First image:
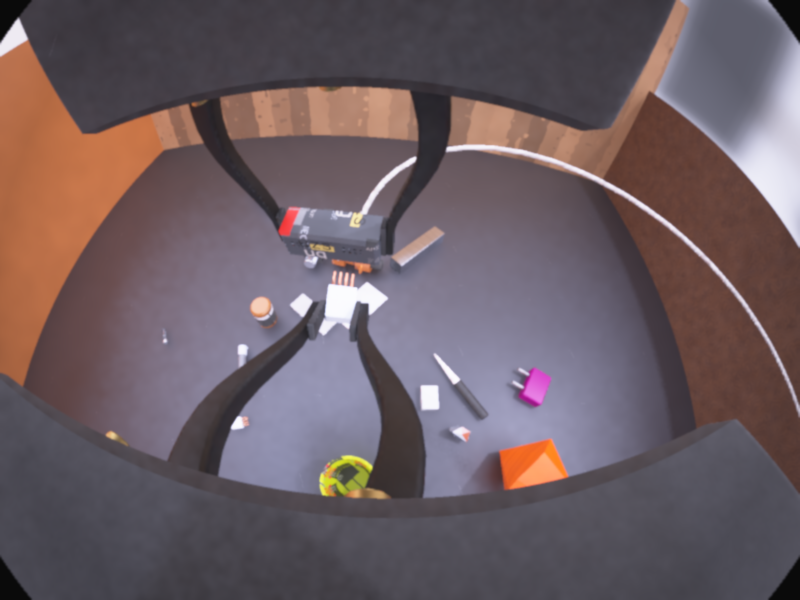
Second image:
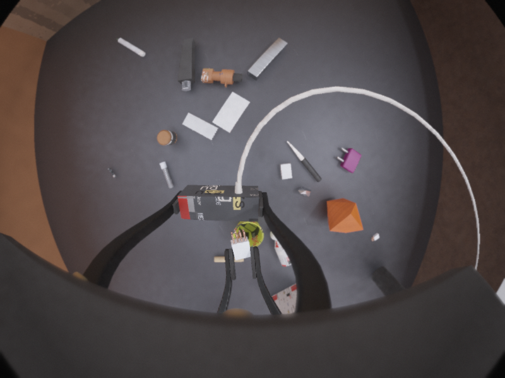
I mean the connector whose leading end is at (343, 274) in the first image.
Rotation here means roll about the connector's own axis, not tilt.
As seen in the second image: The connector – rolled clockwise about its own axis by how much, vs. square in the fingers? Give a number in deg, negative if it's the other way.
-13.9
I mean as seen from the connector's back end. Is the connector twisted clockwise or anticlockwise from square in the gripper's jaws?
clockwise
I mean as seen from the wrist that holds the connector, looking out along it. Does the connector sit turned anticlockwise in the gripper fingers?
no
